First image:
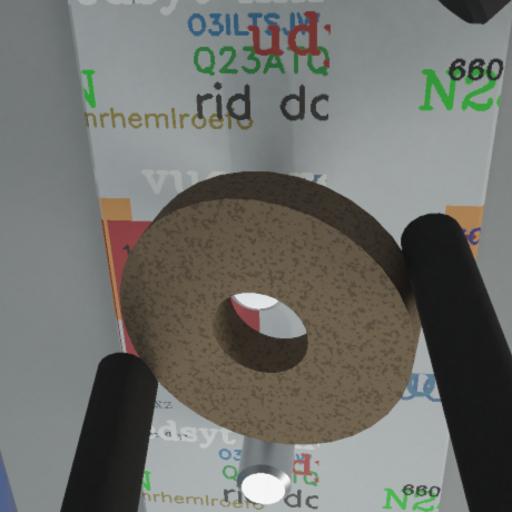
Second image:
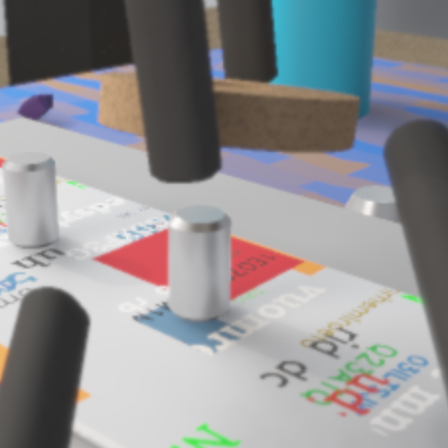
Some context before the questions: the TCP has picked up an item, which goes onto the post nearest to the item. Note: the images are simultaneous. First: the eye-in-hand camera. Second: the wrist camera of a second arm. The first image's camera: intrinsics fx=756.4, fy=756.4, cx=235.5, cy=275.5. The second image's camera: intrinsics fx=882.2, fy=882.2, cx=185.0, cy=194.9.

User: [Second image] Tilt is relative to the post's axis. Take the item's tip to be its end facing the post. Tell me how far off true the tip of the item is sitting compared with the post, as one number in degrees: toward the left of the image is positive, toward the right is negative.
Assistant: 5°
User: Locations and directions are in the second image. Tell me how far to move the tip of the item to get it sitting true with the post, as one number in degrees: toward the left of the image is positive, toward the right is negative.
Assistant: -5°
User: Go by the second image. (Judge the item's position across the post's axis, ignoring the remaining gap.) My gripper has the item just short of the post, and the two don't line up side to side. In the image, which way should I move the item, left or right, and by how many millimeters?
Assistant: Left, 5 mm
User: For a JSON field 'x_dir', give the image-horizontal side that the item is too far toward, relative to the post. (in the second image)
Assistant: right
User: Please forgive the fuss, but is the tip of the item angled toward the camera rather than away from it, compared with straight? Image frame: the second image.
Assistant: Yes
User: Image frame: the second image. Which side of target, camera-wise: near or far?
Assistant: Near.
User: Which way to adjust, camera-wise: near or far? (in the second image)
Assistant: Far.
